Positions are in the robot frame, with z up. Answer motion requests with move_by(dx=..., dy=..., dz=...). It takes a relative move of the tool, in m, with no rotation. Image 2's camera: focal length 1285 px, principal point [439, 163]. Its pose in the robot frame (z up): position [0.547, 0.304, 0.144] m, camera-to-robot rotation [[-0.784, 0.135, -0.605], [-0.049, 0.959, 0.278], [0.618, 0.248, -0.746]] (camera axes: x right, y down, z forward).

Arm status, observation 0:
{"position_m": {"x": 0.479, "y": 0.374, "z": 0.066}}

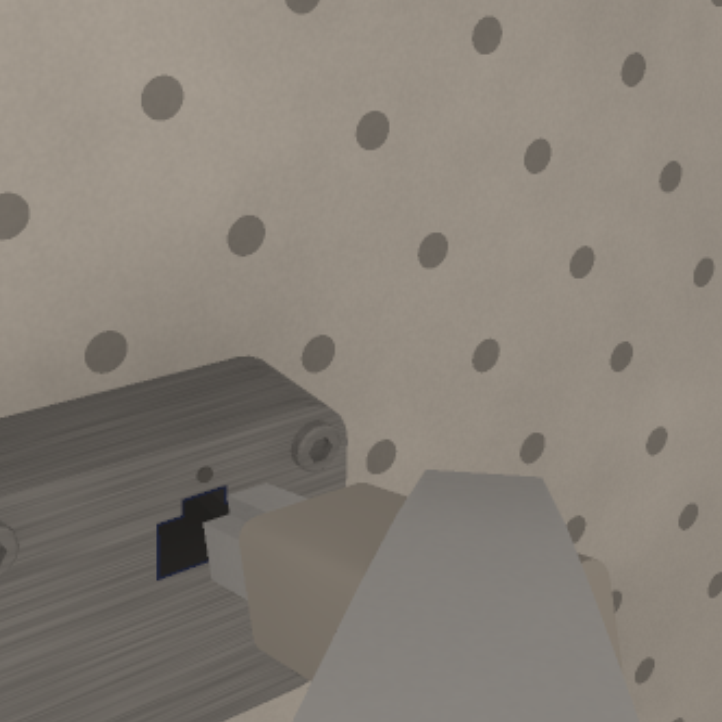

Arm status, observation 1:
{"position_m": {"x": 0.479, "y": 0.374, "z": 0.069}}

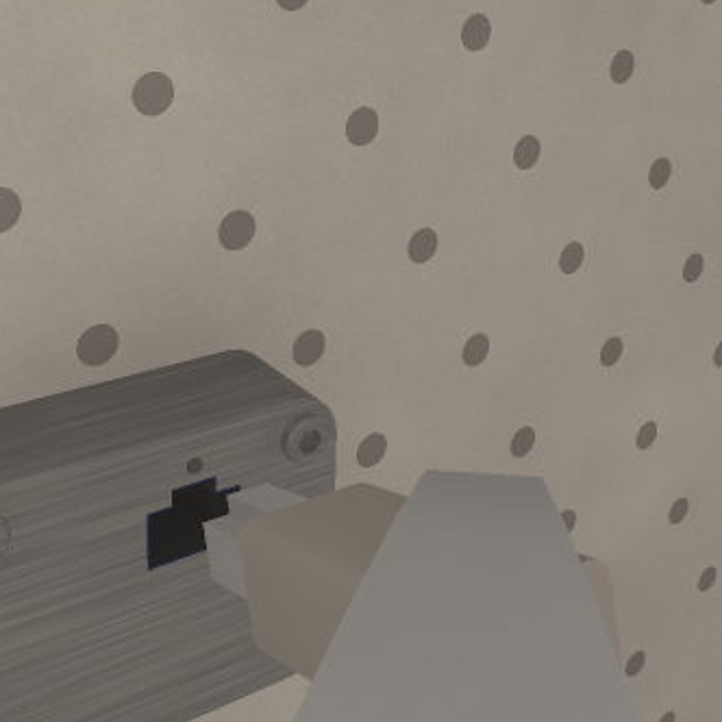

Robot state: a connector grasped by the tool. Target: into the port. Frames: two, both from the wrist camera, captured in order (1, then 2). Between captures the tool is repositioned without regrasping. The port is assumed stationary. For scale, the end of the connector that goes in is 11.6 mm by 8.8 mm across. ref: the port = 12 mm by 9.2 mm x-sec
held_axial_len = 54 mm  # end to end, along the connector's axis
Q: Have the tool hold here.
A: move_by(dx=0.000, dy=0.000, dz=0.000)
